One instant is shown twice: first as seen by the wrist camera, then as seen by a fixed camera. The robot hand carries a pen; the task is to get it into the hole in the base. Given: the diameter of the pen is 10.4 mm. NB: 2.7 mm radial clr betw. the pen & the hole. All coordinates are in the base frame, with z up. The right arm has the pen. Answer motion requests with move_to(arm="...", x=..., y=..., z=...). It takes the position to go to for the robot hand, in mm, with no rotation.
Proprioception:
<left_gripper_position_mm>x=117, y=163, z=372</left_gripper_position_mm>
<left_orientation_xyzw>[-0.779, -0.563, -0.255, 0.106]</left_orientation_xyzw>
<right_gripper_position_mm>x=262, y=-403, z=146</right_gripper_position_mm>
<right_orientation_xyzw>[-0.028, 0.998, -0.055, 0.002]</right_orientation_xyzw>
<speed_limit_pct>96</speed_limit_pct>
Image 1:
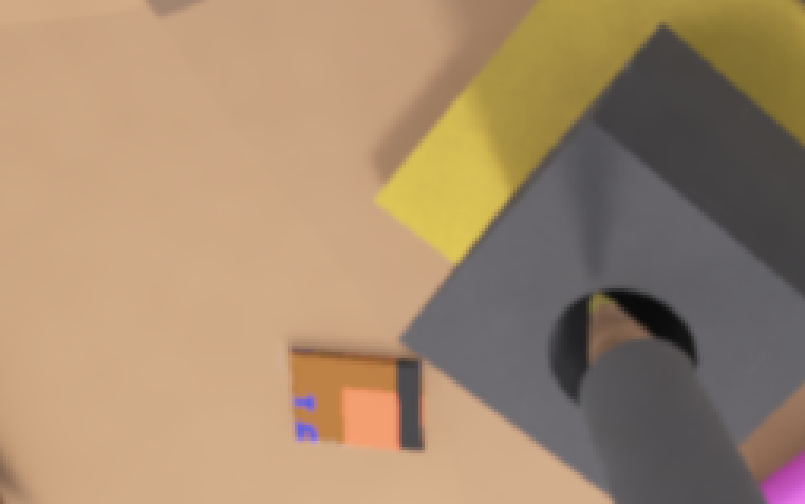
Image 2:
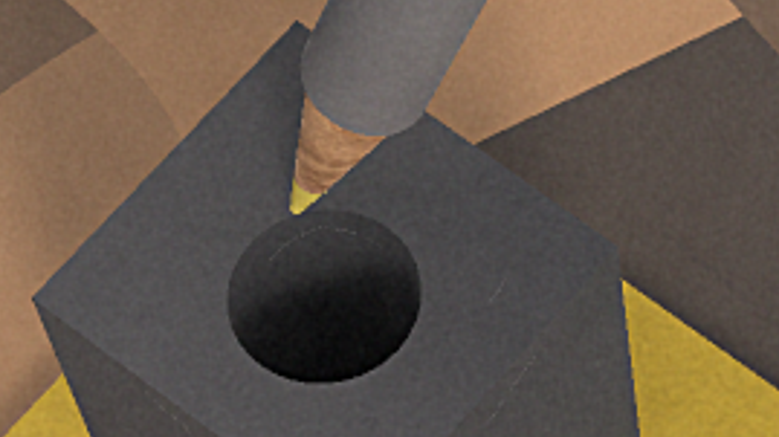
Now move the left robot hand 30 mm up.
move_to(arm="left", x=117, y=163, z=402)
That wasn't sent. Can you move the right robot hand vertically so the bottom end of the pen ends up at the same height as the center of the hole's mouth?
move_to(arm="right", x=262, y=-403, z=145)
